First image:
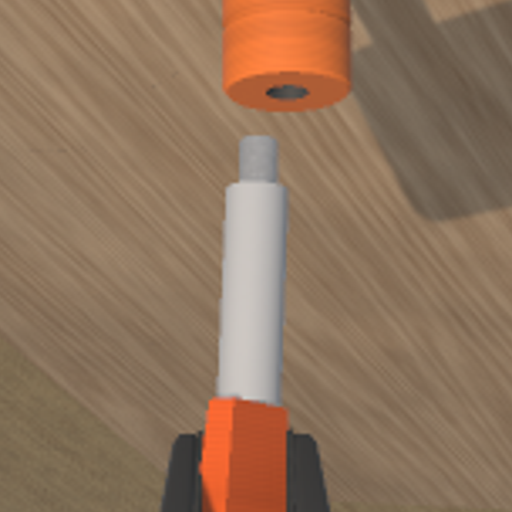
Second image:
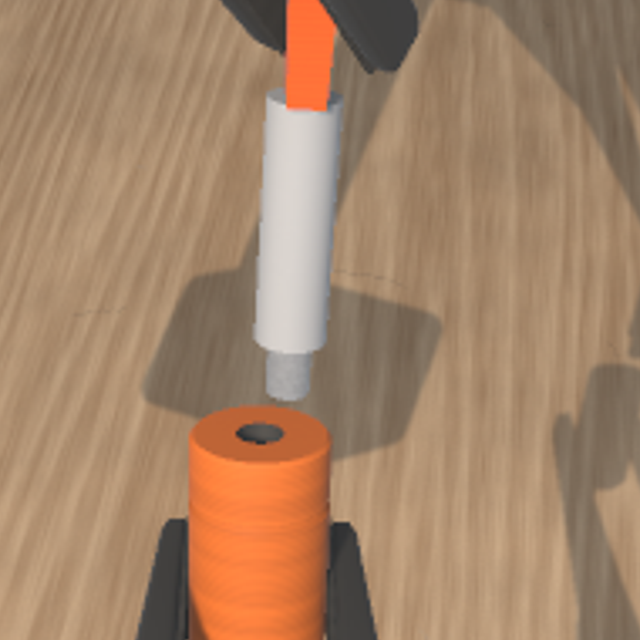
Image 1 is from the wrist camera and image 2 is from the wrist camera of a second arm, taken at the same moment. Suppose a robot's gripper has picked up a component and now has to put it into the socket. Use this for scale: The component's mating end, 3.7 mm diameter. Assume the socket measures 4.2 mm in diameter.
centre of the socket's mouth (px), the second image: (260, 433)
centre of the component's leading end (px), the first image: (259, 140)
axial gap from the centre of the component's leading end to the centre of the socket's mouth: 5 mm
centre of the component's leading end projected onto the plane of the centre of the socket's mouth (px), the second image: (285, 441)
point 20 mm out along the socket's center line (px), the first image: (289, 299)
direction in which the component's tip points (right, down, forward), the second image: [-0.04, 0.90, 0.44]
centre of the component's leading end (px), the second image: (287, 391)
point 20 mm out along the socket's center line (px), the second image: (263, 208)
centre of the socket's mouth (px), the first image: (287, 92)
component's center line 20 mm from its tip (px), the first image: (251, 349)
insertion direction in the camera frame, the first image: [0.00, -0.98, 0.17]
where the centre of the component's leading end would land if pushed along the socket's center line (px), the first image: (259, 93)

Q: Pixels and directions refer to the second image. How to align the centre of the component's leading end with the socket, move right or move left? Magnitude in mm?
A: left, 2 mm

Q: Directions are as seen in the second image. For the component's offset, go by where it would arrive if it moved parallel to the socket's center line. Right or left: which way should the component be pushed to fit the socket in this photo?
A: It should be pushed to the left.
